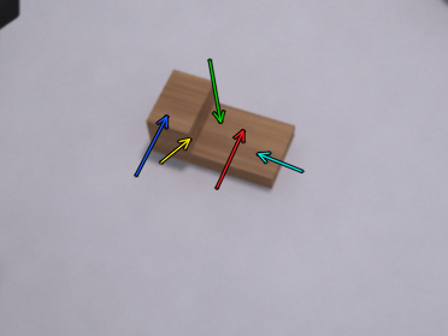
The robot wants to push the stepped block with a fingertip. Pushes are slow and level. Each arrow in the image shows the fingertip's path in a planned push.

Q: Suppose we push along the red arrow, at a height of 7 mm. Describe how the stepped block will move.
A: It slides, and turns counterclockwise by about 45° (seen from above).

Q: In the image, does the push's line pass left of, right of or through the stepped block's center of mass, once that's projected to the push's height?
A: Right of it

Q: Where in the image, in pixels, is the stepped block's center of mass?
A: (207, 128)

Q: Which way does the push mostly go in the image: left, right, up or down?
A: up

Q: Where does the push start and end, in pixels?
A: From (216, 188) to (243, 131)
